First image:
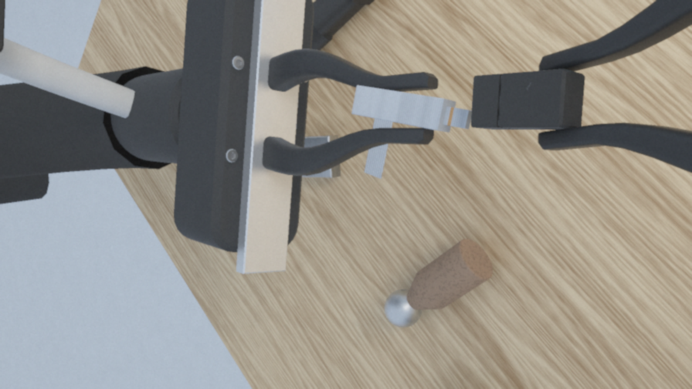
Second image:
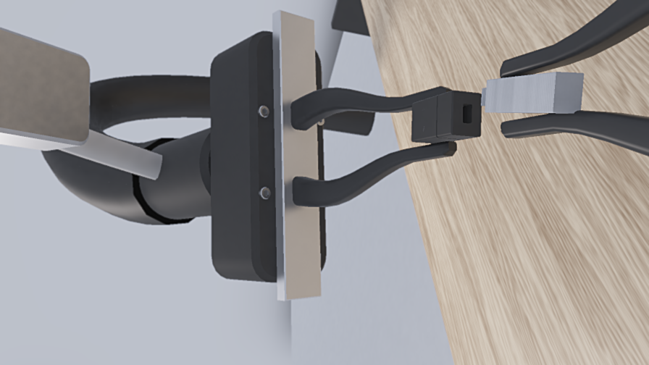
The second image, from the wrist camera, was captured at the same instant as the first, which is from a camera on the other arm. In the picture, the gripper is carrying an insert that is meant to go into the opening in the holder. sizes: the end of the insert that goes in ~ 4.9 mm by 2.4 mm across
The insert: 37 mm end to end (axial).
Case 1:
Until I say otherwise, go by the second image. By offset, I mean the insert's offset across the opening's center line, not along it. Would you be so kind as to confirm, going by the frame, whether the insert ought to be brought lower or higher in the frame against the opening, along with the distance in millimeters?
Lower, 3 mm
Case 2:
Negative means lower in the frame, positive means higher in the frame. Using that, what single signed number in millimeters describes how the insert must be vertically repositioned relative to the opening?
-3 mm
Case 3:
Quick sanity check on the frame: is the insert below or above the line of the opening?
Above
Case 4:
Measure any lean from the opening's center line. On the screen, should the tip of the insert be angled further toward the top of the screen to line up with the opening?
No
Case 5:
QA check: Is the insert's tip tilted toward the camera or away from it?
The tip is tilted 10° away from the camera.
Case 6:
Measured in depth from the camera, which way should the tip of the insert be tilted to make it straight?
Toward the camera
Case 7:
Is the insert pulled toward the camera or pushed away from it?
pushed
